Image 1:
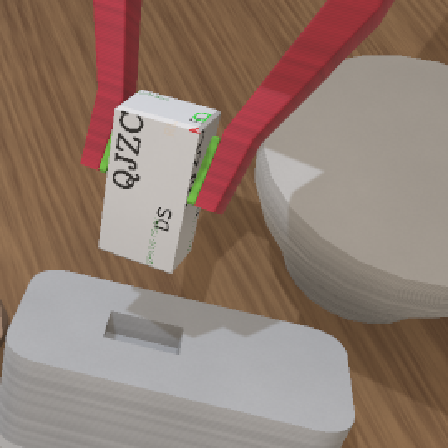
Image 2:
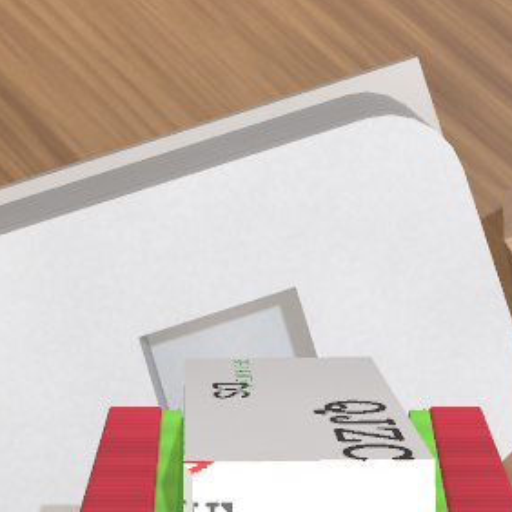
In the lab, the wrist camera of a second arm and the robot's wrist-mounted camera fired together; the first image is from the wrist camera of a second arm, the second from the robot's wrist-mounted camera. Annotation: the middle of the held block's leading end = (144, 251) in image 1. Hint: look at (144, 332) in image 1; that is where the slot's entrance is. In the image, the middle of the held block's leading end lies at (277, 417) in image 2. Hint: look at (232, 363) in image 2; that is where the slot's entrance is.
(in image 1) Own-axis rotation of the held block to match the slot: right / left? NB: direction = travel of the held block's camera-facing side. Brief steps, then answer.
Across its tip, its midline runs from (111, 240) to (178, 263)
Matched to the slot, that would run from (108, 245) to (180, 257)
So it's rolled about 17° left
Answer: Right

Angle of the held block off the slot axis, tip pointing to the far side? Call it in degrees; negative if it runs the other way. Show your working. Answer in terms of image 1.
If it were straight, the held block would be seen about 61° from end-on
It's seen about 58° from end-on
Its back end leans 61 - 58 = 3° to the near side, so its tip points to the far side
Answer: +3
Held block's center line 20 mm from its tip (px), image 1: (156, 178)
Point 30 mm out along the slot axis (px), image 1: (170, 235)
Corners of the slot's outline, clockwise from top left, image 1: (110, 310), (183, 327), (179, 355), (103, 337)
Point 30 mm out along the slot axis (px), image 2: (230, 454)
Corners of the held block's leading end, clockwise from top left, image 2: (190, 364), (363, 362), (364, 471), (190, 473)
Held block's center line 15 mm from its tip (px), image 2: (288, 461)
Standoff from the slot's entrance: 24.0 mm
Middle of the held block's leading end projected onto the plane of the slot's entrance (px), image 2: (272, 350)
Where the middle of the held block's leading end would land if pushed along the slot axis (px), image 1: (125, 328)
